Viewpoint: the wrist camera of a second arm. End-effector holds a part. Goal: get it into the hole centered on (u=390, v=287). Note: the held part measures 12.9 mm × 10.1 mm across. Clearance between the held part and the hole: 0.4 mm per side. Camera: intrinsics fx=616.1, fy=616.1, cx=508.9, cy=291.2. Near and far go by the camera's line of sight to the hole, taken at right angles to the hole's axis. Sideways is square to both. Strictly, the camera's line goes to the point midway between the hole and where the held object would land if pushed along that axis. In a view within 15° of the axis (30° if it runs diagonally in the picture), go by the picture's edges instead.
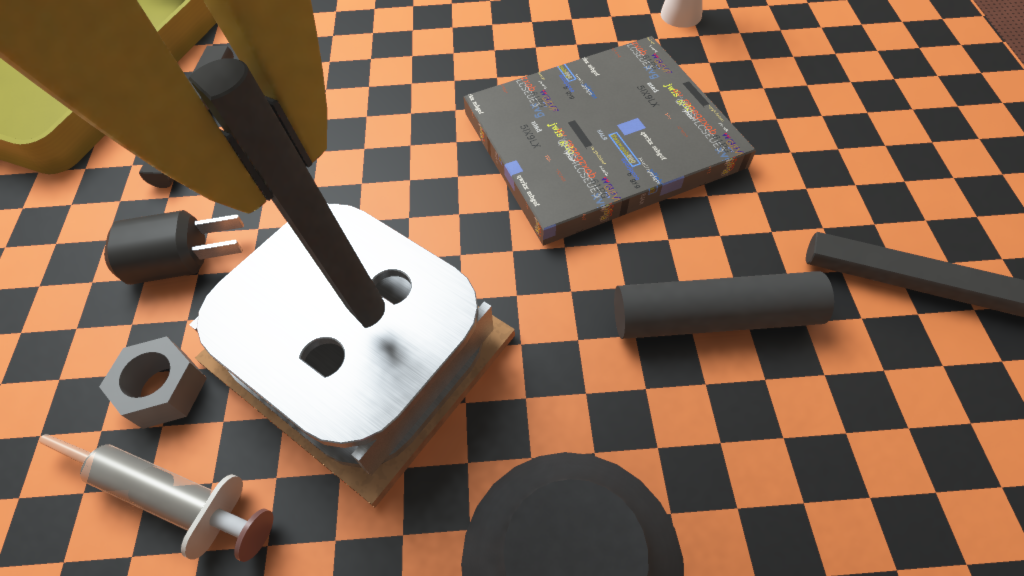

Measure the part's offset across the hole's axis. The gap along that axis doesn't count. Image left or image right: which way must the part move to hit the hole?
Image right
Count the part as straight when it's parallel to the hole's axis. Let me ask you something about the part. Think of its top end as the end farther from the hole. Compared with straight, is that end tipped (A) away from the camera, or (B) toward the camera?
A
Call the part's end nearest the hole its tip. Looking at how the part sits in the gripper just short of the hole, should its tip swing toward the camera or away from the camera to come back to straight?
Its tip should swing 6° away from the camera.
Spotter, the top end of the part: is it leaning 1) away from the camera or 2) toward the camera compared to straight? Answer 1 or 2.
1
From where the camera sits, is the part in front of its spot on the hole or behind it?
in front
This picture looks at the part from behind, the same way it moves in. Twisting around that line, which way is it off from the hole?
Clockwise.
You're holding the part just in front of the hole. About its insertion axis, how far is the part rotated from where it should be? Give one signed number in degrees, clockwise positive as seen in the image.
+12°
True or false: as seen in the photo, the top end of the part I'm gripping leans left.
True
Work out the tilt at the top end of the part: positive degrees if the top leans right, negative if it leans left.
-5°
